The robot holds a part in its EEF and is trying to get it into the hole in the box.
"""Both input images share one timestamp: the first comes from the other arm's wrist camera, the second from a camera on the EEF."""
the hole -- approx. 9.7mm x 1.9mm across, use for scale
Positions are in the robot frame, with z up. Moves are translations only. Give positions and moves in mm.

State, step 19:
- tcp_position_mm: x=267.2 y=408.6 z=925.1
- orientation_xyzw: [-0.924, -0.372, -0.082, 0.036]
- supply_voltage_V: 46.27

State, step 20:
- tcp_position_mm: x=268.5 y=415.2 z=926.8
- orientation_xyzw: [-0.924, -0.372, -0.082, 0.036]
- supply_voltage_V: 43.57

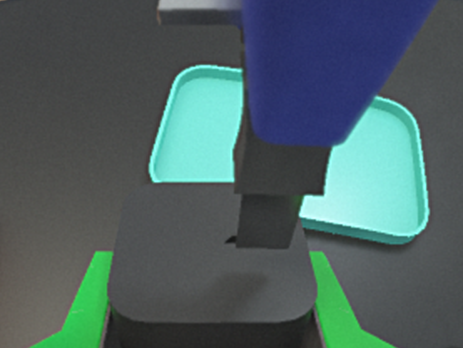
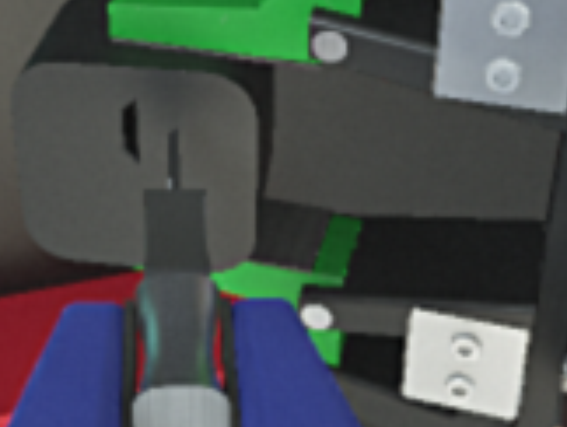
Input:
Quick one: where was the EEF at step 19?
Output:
x=267.2 y=408.6 z=925.1
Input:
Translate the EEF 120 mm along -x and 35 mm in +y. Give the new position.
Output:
x=148.5 y=450.2 z=926.8
